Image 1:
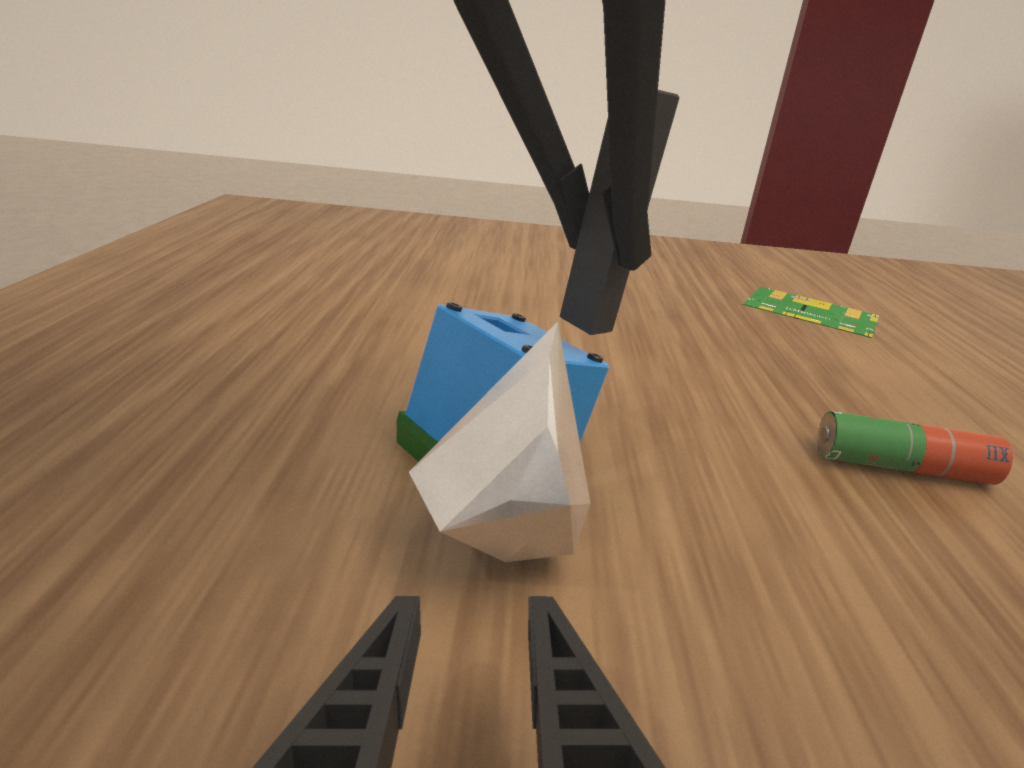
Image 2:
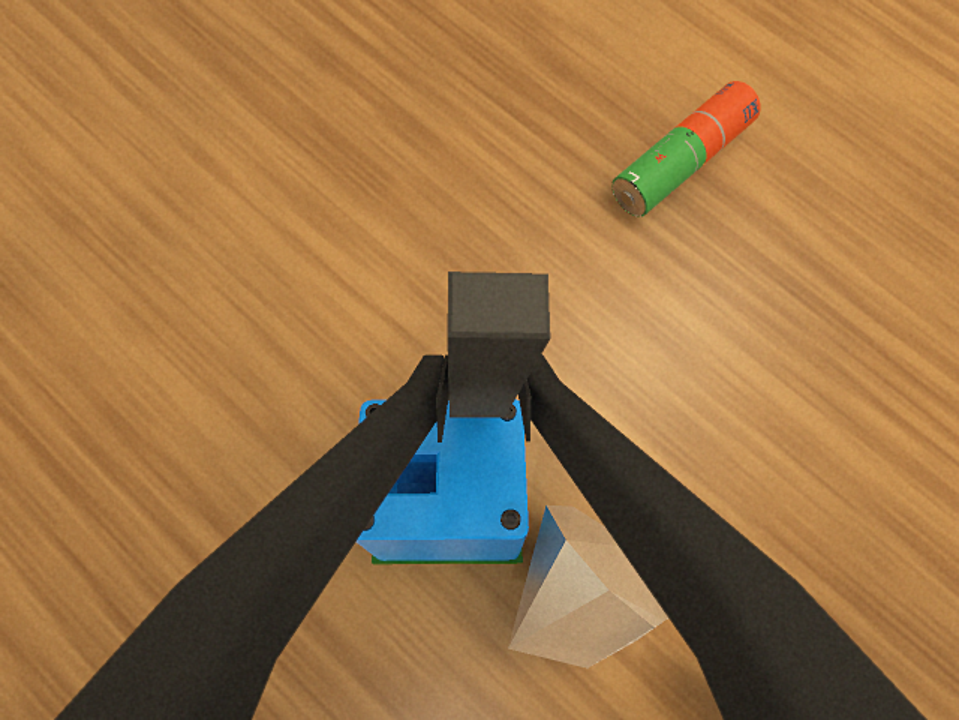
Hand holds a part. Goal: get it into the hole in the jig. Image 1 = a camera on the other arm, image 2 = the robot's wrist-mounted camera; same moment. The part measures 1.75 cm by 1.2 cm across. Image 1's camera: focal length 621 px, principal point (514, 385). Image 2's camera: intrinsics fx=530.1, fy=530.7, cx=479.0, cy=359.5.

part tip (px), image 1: (585, 325)
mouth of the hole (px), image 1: (501, 324)
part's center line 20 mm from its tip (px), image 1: (598, 275)
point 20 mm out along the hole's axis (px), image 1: (518, 275)
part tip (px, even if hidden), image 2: (476, 399)
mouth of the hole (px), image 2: (407, 472)
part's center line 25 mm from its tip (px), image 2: (481, 382)
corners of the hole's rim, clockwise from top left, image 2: (381, 453), (436, 453), (435, 492), (378, 492)
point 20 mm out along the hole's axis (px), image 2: (398, 453)
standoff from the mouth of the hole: 10.2 mm
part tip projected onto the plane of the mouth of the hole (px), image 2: (477, 411)
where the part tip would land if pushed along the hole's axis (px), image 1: (576, 349)

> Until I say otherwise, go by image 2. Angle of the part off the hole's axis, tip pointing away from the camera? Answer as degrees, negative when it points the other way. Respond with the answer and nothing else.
13.0

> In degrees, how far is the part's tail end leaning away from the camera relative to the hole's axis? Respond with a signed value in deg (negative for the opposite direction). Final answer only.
-13.0

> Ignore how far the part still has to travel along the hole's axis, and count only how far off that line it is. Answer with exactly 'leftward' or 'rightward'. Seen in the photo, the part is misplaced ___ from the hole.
rightward

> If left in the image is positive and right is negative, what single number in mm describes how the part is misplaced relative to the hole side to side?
-26.5 mm

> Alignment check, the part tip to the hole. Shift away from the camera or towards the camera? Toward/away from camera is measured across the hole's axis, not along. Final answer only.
towards

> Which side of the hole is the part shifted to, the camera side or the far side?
The far side, 15.4 mm.

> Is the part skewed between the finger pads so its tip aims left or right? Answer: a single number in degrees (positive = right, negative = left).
-3.4

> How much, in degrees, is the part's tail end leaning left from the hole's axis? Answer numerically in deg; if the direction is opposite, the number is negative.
-0.5

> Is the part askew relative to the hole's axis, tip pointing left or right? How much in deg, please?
0.5° left
